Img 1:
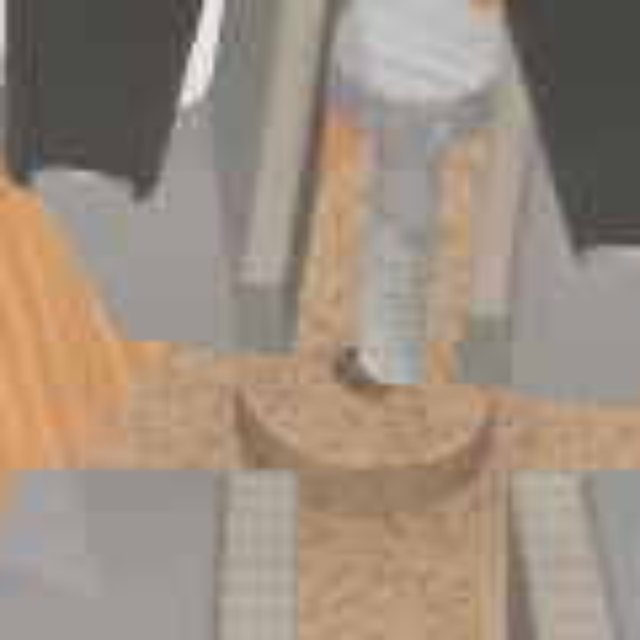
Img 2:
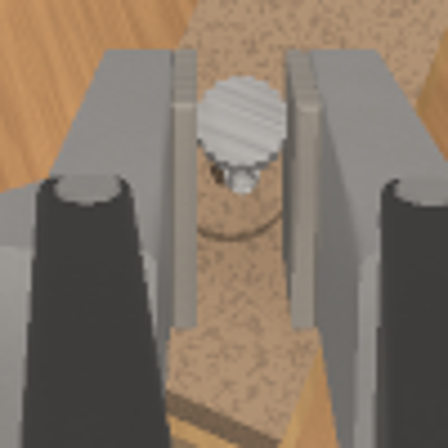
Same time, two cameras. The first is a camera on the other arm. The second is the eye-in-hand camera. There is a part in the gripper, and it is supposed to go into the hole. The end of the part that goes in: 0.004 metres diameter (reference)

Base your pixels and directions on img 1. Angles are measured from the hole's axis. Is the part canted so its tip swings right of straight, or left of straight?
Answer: Right
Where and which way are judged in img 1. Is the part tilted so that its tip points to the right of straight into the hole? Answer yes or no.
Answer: yes
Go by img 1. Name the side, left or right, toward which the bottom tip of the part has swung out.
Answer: right
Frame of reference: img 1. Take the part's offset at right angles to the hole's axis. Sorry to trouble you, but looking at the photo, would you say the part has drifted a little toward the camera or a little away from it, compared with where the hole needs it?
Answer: toward
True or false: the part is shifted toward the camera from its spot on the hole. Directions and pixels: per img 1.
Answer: True
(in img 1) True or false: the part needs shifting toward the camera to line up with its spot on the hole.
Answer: False
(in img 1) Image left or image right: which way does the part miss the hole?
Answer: Image right
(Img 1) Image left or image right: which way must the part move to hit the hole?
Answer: Image left
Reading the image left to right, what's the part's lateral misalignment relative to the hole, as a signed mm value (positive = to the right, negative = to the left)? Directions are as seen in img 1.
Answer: +1 mm
